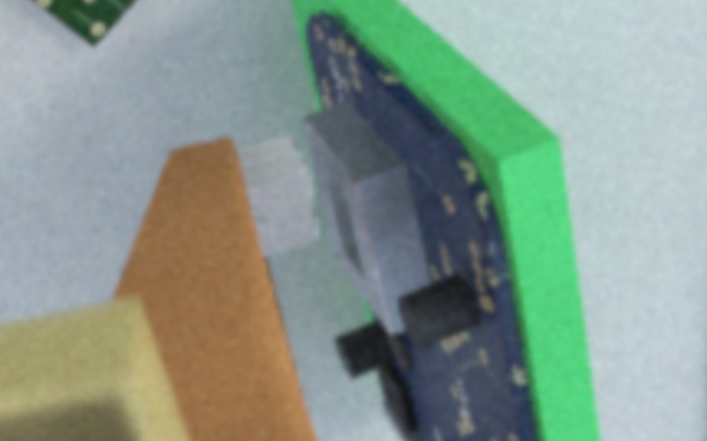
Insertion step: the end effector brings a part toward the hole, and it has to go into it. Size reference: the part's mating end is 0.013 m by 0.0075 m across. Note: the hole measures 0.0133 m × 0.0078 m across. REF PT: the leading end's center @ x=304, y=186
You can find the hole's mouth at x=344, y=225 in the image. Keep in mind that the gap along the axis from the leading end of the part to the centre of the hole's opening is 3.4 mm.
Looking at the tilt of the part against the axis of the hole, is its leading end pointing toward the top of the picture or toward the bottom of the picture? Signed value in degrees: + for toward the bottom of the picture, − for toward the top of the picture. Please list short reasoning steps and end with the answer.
Leading end at x=304, y=186
10 mm back along its center line: x=230, y=212
If it were straight, that would be at x=231, y=215
The difference has a component of 3.4 px toward the top of the picture
At about 8.03 px/mm, that's 3.4 / 8.03 = 0.4 mm
Its back end leans asin(0.4 / 10) = 2° that way, so its leading end points toward the bottom of the picture
Answer: 2
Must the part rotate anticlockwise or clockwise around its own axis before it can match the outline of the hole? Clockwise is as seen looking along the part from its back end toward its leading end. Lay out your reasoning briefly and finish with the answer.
Across its leading end, its midline runs from x=294, y=167 to x=315, y=206
Matched to the hole, that would run from x=295, y=172 to x=314, y=201
So it's rolled about 13° clockwise
Answer: Anticlockwise
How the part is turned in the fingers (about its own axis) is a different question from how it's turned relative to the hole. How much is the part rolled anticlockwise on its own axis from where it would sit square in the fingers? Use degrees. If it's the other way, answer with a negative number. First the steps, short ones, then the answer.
Across its leading end, its midline runs from x=294, y=167 to x=315, y=206
Square in the fingers, that would run from x=295, y=172 to x=314, y=201
So it's rolled about 13° clockwise
Answer: -13
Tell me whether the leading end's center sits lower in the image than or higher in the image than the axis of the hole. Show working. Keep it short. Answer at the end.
Leading end at x=304, y=186, hole at x=344, y=225
Gap along the axis ≈ 3.4 mm
Pushed straight in, it lands at x=329, y=176
Its miss has a component of 51.1 px toward the top of the picture
Scale that way ≈ 7.91 px/mm
Offset = 51.1 / 7.91 = 6.5 mm
Answer: Higher
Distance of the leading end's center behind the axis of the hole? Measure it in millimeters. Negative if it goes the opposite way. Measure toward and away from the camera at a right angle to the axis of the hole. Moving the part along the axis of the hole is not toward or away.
-2.6
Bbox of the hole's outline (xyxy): [323, 169, 366, 281]
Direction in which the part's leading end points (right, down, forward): [0.94, -0.32, 0.11]
